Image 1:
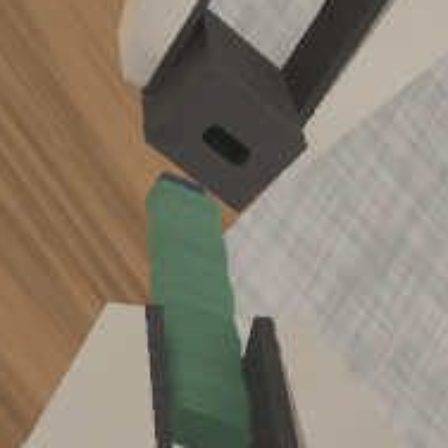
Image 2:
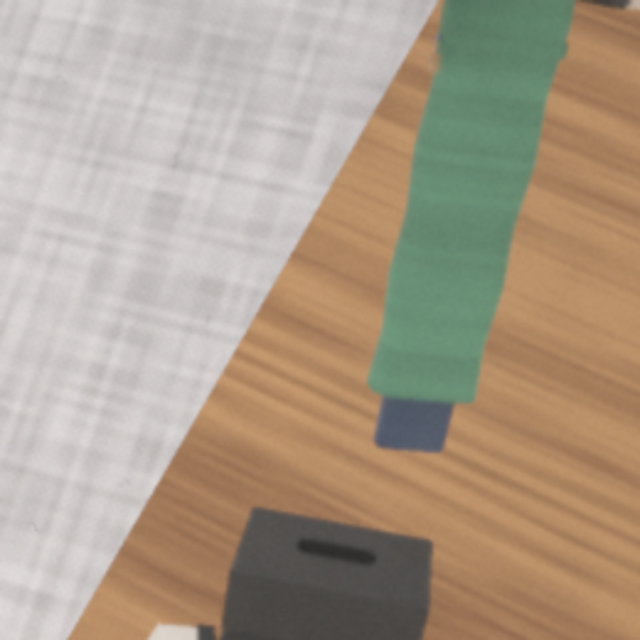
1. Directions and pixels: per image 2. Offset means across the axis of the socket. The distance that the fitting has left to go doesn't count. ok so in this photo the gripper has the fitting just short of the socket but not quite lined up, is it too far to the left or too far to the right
too far to the right

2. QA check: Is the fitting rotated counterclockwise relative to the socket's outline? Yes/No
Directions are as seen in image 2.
Yes

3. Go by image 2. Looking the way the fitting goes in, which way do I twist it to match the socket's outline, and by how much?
Clockwise, 15°

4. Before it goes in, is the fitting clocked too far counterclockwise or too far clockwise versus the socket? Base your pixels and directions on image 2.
counterclockwise

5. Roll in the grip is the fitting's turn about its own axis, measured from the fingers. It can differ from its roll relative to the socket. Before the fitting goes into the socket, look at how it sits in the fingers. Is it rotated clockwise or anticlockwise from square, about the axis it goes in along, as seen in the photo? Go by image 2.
It's rotated clockwise from square.

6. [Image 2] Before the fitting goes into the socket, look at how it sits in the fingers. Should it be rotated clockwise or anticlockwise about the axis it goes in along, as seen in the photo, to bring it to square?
It should be rotated anticlockwise.

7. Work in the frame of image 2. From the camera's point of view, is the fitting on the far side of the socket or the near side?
The far side
